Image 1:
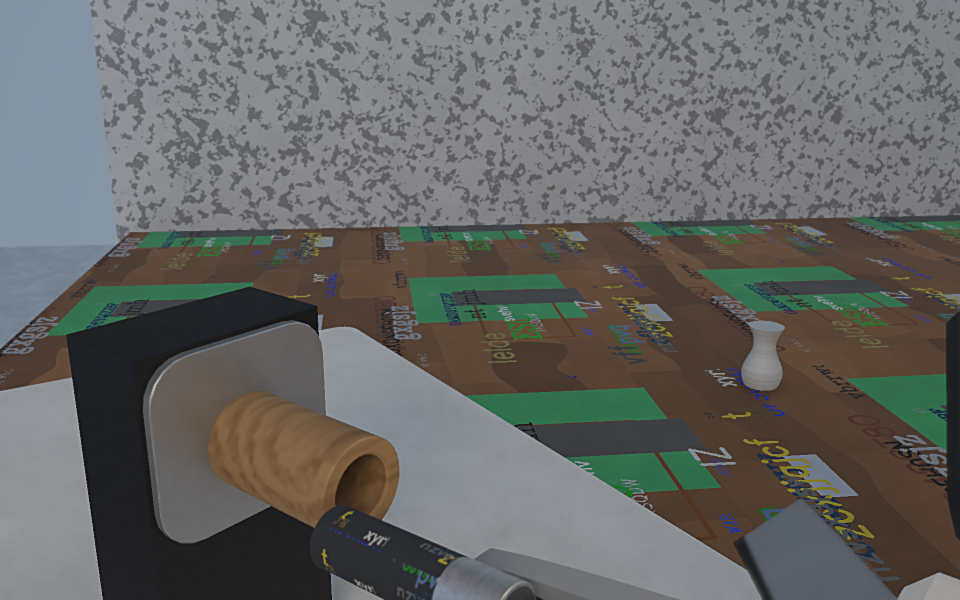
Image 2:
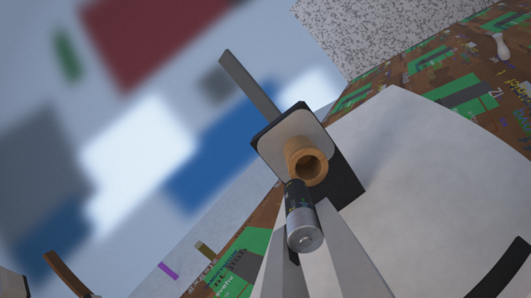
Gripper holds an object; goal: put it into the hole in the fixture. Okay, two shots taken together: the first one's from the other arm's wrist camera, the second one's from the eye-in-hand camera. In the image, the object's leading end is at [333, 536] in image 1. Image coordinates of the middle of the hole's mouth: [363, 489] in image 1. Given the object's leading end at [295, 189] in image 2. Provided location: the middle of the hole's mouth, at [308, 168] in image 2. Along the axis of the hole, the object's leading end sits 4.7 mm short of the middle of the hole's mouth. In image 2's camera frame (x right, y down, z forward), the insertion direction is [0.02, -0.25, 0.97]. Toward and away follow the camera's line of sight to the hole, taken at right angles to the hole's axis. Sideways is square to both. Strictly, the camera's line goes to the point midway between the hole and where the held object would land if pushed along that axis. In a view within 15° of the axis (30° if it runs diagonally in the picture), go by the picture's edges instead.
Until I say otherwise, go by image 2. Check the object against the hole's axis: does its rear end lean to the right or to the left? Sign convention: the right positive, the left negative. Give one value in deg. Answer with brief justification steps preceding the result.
Tip at [295, 189]
50 mm back along its center line: [305, 240]
If it were straight, that would be at [309, 243]
The difference has a component of 2.5 px to the left
At about 2.6 px/mm, that's 2.5 / 2.6 = 1.0 mm
Its rear end leans asin(1.0 / 50) = 1° that way, so its tip points to the right
=> -1

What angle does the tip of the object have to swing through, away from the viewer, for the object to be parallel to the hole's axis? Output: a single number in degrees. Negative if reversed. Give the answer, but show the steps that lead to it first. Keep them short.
Tip at [295, 189]
50 mm back along its center line: [305, 240]
If it were straight, that would be at [309, 243]
The difference has a component of 3.8 px toward the viewer
At about 1.86 px/mm, that's 3.8 / 1.86 = 2.0 mm
Its rear end leans asin(2.0 / 50) = 2° that way, so its tip points away from the viewer
=> -2

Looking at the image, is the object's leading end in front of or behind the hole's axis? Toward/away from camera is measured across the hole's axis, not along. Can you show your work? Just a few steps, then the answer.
Image 2: tip at [295, 189], hole at [308, 168]
Image 1: tip at [333, 536], hole at [363, 489]
Let g be the gap along the axis, d the offset away from image 2's camera, and s the offset to the right in image 2
s ≈ -12.2 mm
In image 2 it looks 7.4 mm out along the axis: 0.38 g + 0.92 d + 0.12 s = 7.4
In image 1 it looks -1.6 mm out along the axis: 0.77 g + 0.25 d + 0.59 s = -1.6
Solving: g = 4.8 mm, d = 7.7 mm
=> behind

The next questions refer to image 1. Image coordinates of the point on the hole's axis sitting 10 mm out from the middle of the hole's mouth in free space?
[394, 503]

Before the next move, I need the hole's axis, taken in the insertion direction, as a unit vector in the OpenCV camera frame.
[-0.78, -0.19, 0.60]

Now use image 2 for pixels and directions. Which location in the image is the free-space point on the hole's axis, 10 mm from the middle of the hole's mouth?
[312, 174]

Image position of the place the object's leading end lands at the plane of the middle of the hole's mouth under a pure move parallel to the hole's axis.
[294, 185]

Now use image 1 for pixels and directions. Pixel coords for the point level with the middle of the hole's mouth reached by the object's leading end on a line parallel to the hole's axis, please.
[319, 528]
